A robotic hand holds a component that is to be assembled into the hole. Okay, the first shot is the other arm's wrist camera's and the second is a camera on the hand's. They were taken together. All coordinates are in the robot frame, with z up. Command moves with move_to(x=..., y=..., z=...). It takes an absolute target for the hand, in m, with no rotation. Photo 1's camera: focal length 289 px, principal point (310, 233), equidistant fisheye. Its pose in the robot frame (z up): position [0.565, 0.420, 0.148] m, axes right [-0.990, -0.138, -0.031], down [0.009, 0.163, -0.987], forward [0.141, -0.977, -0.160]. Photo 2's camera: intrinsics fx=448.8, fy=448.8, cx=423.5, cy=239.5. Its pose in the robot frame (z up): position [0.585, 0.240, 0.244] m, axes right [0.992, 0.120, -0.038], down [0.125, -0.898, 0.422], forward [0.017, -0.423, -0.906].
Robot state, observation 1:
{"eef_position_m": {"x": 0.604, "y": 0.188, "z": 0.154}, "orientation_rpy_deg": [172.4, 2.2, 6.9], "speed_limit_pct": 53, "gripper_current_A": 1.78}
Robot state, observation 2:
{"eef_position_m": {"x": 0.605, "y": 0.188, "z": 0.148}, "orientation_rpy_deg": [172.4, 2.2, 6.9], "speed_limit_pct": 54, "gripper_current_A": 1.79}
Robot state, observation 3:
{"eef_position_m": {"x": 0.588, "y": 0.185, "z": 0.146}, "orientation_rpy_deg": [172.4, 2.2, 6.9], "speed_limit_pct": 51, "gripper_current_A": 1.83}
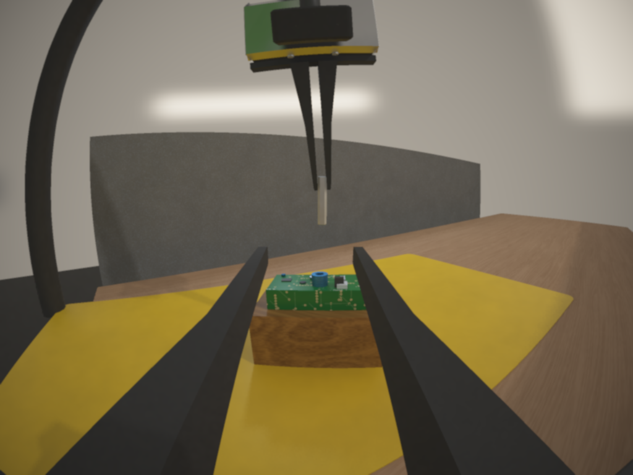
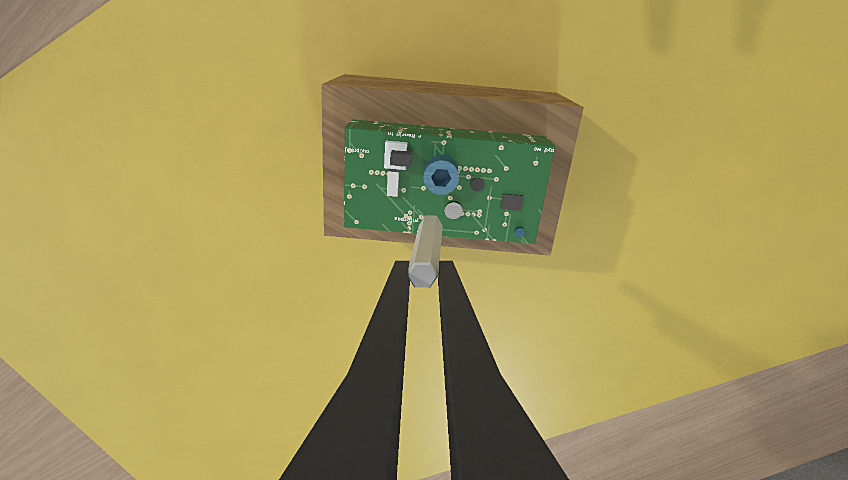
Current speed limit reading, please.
51%
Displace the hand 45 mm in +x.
move_to(x=0.633, y=0.185, z=0.146)
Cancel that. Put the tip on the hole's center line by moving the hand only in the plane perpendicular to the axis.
move_to(x=0.591, y=0.188, z=0.146)
